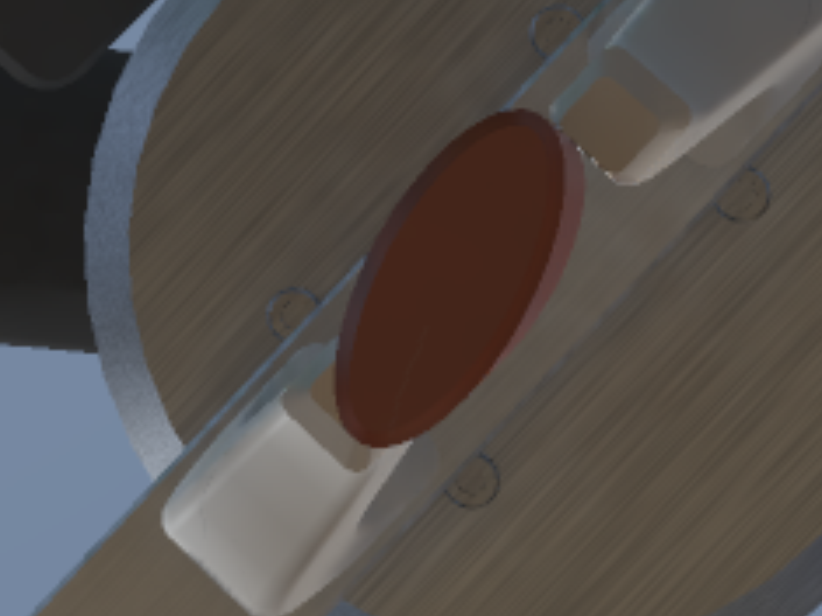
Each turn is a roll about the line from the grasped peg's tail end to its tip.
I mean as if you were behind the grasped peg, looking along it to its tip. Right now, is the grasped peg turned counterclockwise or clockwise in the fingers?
Clockwise
